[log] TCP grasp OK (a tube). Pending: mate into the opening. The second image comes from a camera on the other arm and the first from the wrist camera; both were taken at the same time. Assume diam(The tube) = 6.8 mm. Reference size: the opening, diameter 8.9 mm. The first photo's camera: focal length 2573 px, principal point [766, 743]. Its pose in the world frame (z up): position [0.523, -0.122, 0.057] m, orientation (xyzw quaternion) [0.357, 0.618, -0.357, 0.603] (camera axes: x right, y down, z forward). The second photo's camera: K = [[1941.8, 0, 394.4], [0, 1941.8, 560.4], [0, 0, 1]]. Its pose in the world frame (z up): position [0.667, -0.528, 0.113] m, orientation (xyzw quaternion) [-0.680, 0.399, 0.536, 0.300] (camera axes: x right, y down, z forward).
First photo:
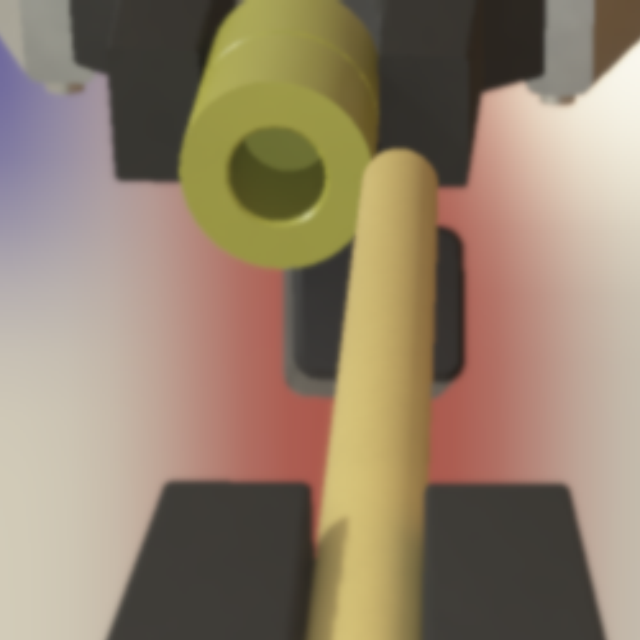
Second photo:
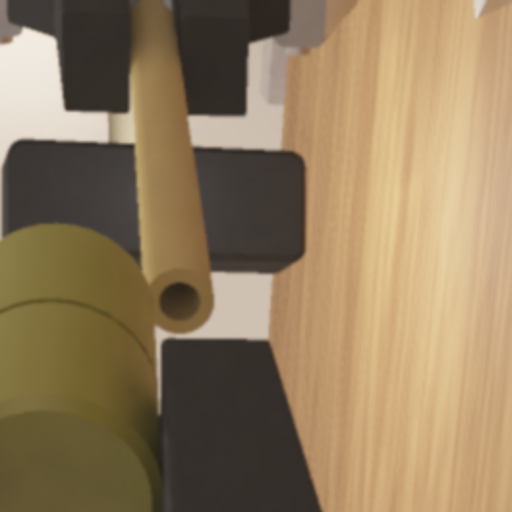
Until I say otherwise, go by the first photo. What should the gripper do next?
Move the tube 11 mm left and 3 mm away from the camera. Then push it straight in.
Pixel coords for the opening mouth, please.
[277, 176]
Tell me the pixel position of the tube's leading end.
[400, 186]
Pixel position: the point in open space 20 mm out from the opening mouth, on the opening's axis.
[264, 245]
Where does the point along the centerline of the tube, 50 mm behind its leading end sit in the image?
[385, 375]
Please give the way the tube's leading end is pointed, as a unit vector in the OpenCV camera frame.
[-0.10, -0.47, 0.88]
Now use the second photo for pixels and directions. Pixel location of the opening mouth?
[58, 314]
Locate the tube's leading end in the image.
[179, 301]
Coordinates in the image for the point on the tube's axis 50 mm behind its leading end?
[164, 149]
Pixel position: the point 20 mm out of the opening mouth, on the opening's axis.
[63, 237]
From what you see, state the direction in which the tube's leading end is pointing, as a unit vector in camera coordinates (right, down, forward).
[0.13, 0.48, -0.87]
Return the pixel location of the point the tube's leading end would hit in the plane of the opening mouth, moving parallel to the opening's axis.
[182, 331]
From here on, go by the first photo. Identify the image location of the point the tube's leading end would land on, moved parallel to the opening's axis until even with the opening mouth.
[401, 163]
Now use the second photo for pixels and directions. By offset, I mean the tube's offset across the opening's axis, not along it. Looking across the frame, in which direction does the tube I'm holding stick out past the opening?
To the right.
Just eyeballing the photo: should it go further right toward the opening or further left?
It should go further left.
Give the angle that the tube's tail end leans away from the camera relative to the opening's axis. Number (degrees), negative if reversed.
+1
